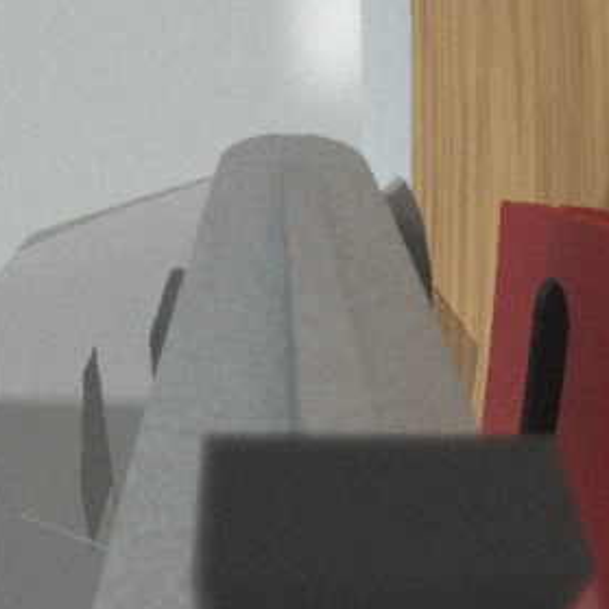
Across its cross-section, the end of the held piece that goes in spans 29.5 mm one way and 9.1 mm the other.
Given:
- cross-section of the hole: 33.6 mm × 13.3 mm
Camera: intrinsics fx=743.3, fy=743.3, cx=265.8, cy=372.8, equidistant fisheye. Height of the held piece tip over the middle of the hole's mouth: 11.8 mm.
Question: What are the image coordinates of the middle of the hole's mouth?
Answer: (541, 396)
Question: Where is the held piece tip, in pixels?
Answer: (470, 382)
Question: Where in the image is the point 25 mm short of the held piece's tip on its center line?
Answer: (296, 379)
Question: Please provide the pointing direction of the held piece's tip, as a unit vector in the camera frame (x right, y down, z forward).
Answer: [1.00, 0.02, -0.01]
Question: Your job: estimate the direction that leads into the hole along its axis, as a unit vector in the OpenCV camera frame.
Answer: [1.00, 0.02, -0.01]
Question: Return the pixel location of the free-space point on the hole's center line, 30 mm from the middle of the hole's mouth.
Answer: (343, 393)
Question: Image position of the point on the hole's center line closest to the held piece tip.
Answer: (466, 394)
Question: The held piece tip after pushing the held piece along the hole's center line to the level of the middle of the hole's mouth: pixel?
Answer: (545, 383)
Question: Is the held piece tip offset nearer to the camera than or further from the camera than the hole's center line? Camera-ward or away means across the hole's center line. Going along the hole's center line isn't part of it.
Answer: nearer
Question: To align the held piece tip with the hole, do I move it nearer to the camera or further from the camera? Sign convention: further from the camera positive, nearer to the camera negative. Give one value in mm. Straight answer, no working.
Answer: 1.7
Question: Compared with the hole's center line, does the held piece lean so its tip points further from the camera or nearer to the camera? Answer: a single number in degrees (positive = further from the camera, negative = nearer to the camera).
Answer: 0
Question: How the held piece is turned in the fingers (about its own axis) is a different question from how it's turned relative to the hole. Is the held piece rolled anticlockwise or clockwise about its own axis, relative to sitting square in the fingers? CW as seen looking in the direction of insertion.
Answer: anticlockwise
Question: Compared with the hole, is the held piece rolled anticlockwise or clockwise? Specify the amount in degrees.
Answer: 14° clockwise
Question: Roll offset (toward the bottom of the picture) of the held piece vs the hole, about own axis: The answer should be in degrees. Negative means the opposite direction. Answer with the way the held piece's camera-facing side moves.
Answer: 14
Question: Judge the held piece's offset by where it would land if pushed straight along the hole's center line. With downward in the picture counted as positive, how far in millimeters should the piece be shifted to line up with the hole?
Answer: +1.8 mm
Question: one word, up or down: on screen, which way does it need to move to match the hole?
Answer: down
